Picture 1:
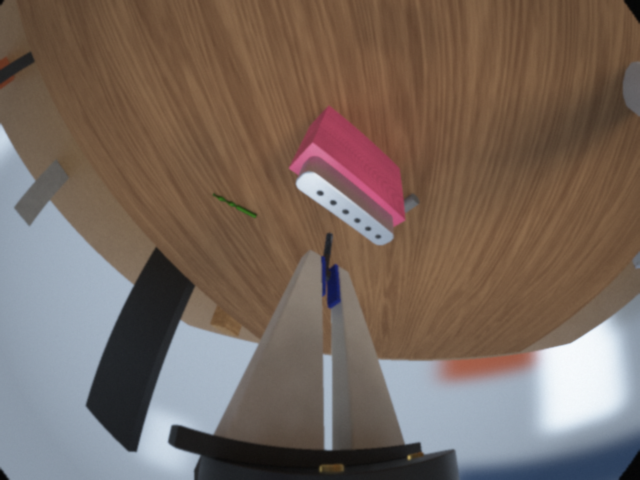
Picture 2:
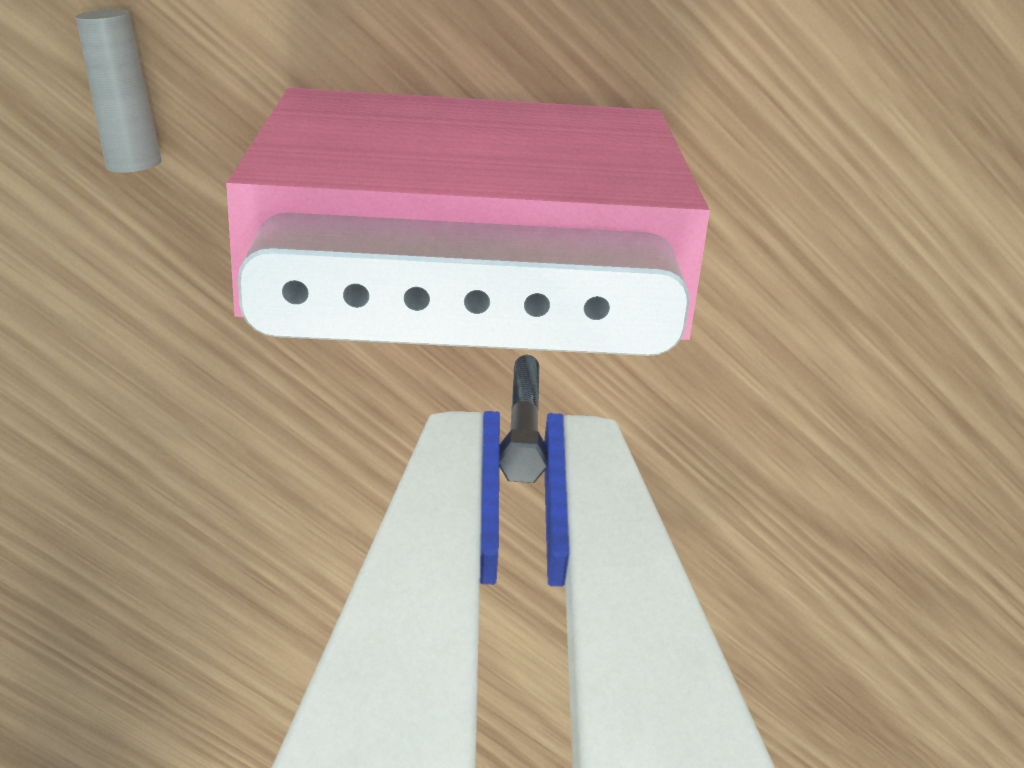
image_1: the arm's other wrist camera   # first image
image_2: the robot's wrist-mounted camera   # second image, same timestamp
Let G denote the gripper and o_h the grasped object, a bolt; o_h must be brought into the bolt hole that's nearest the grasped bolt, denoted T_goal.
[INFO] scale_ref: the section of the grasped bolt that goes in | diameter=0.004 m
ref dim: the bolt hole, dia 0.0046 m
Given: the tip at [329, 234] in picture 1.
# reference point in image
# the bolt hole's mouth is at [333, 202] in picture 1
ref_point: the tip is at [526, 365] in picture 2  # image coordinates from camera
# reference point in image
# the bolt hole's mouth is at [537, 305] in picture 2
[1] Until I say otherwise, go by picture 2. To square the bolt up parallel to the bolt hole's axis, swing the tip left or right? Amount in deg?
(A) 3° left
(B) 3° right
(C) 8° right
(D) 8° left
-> A
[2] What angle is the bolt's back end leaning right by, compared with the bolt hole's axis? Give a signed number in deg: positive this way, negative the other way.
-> -3
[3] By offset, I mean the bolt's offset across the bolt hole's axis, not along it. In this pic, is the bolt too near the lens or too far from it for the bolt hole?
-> Too near
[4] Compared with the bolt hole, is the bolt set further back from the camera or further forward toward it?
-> Further forward
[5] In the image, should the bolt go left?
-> No
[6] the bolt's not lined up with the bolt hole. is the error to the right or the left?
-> to the left
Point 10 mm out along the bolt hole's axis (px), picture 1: [330, 213]
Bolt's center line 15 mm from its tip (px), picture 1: [326, 256]
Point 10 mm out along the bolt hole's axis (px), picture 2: [539, 330]
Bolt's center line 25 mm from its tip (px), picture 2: [523, 452]
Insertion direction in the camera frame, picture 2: [-0.01, -0.48, 0.88]
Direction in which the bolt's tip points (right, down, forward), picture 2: [0.03, -0.49, 0.87]
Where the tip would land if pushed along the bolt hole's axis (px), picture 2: [523, 300]
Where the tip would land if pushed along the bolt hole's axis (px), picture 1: [335, 205]
